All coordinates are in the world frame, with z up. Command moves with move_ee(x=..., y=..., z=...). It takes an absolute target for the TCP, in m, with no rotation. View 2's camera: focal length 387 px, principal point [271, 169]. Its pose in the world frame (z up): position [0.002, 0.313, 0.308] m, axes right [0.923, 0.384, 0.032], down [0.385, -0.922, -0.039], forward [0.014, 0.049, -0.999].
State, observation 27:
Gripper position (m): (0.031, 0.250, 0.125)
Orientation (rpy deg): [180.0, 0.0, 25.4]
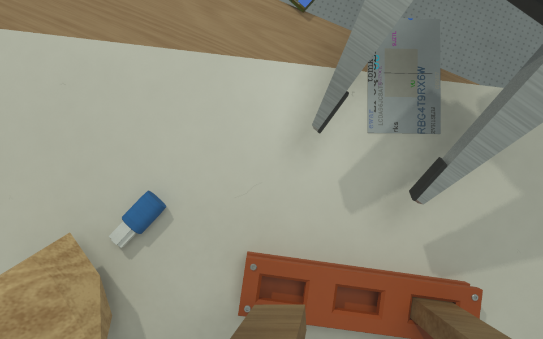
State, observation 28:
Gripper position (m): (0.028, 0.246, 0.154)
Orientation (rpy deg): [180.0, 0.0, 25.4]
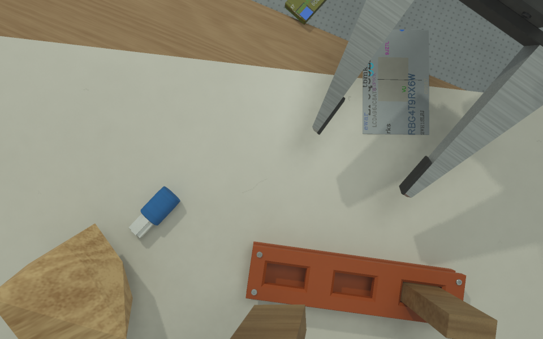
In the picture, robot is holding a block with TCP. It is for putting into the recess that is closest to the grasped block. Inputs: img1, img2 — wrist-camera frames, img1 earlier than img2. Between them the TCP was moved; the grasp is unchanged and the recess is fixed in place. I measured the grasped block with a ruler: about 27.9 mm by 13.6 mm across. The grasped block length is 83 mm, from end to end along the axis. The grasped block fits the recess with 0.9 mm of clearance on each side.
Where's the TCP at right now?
(0.028, 0.246, 0.154)

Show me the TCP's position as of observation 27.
(0.031, 0.250, 0.125)

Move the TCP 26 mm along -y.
move_ee(x=0.028, y=0.220, z=0.154)
